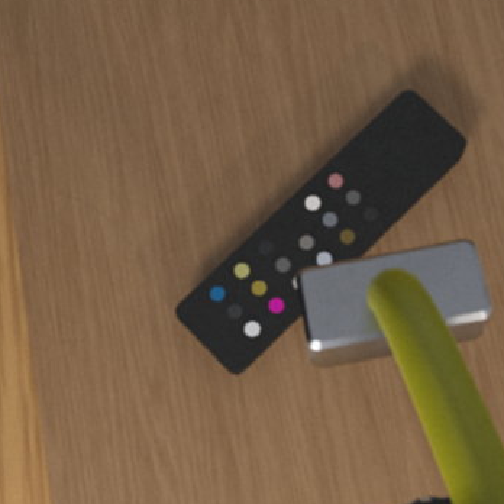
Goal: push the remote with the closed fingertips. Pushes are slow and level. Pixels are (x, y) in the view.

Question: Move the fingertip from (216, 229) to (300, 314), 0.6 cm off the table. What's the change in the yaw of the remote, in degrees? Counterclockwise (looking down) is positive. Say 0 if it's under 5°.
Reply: 34
